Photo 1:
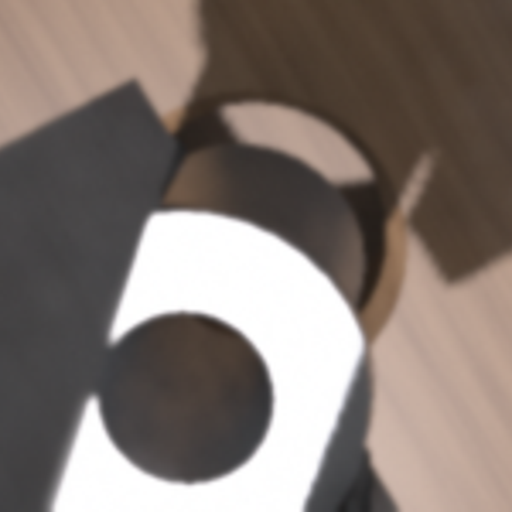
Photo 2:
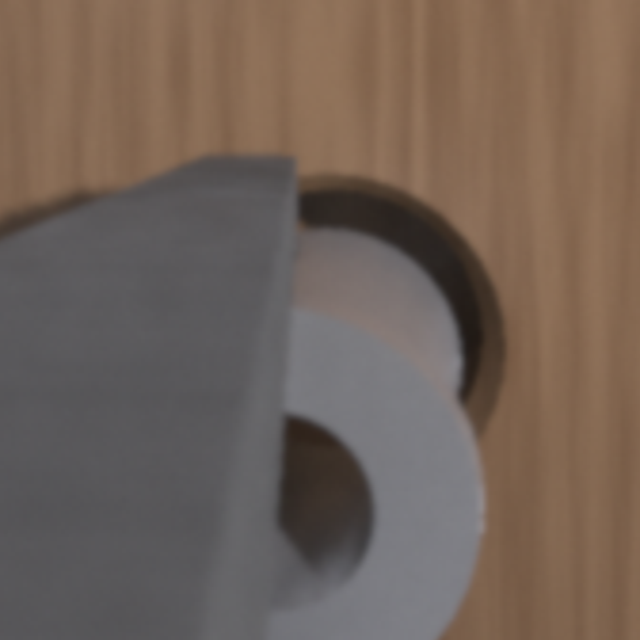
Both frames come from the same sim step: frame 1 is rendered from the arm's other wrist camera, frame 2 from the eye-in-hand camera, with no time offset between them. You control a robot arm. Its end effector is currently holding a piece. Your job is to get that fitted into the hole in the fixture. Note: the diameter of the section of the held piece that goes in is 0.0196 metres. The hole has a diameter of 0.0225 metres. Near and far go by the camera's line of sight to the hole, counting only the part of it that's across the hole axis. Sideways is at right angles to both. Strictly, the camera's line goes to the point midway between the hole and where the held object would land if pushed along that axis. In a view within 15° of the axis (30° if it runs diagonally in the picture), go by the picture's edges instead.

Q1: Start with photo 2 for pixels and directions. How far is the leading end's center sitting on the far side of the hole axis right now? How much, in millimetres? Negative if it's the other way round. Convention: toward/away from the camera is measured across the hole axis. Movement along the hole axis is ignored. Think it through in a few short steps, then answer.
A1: Photo 2: leading end at (327, 360), hole at (331, 345)
Photo 1: leading end at (244, 259), hole at (251, 244)
Let g be the gap along the axis, d the offset away from photo 2's camera, and s the offset to the right in photo 2
s ≈ 0.1 mm
In photo 2 it looks 1.0 mm out along the axis: 0.46 g + 0.89 d = 1.0
In photo 1 it looks 1.2 mm out along the axis: 0.47 g - 0.73 d + 0.5 s = 1.2
Solving: g = 2.3 mm, d = -0.1 mm
=> -0.1
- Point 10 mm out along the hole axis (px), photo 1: (225, 305)
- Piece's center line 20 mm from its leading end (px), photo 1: (186, 395)
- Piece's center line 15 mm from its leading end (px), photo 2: (288, 467)
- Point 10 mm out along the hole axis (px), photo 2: (307, 412)
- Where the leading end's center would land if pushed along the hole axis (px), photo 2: (332, 344)
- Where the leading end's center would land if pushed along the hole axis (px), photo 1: (250, 246)
